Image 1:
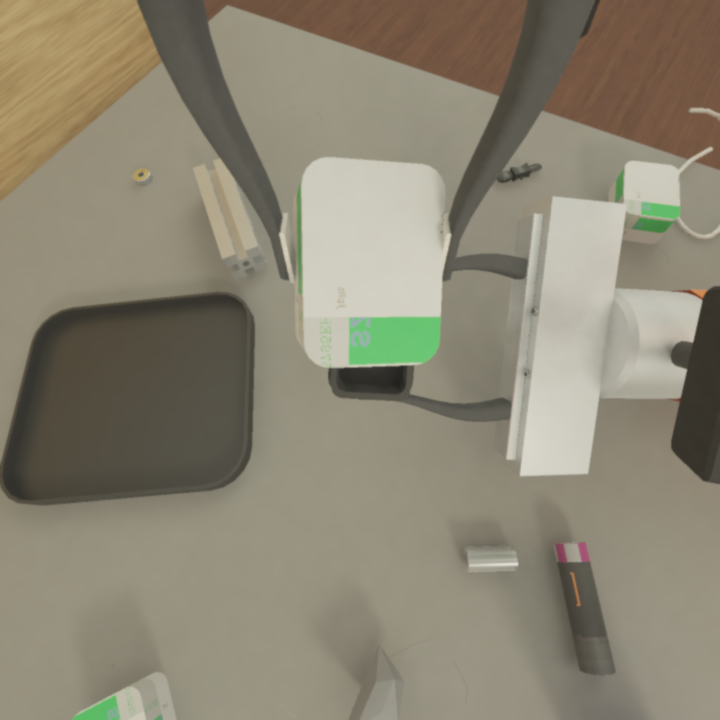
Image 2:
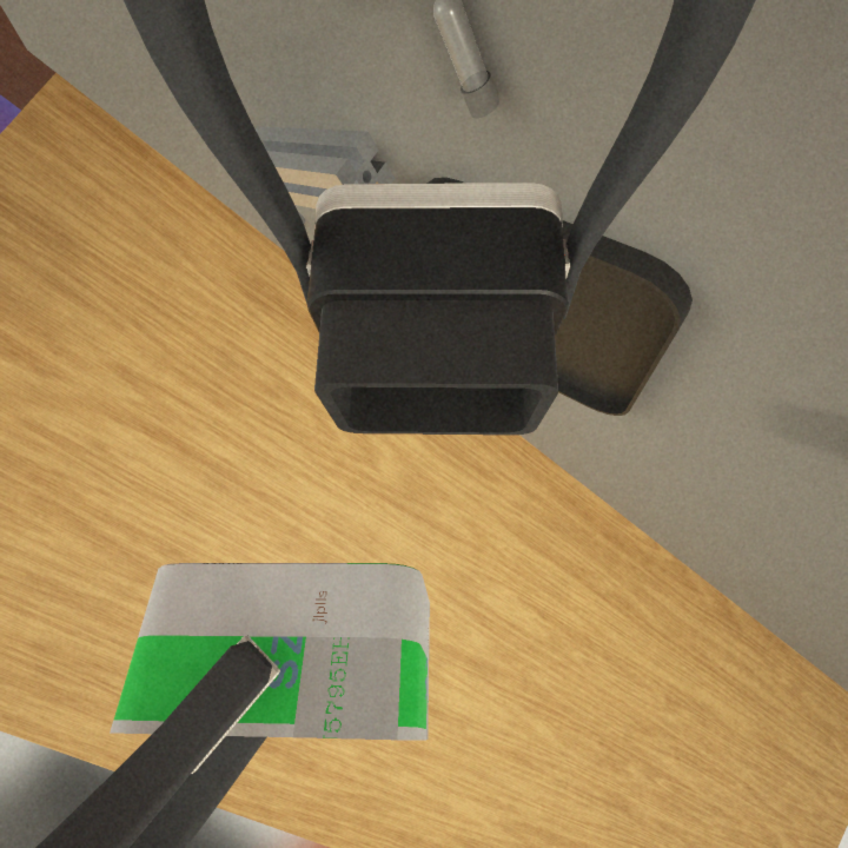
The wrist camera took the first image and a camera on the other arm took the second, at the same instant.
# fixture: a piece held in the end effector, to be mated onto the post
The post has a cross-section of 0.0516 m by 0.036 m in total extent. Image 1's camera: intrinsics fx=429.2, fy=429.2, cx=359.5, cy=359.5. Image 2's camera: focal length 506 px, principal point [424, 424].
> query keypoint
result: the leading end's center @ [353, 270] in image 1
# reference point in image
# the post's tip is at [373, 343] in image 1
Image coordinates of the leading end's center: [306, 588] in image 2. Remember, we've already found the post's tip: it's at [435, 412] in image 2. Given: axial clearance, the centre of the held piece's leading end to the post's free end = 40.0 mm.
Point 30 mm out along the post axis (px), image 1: [374, 353]
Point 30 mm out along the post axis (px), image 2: [434, 542]
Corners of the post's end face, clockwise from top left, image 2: [308, 382], [563, 384], [532, 435], [341, 433]
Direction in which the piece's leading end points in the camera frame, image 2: [0.02, -0.85, 0.53]
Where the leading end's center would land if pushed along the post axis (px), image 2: [320, 423]
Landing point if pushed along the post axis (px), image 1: [356, 275]
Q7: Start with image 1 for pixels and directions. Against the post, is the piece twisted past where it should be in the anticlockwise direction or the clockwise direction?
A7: anticlockwise
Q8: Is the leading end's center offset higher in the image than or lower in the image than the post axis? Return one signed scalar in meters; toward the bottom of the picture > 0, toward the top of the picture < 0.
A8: -0.0299
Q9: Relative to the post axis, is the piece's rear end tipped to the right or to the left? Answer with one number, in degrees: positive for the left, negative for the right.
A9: -14
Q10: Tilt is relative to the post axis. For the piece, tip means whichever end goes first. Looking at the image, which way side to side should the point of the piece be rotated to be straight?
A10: Right
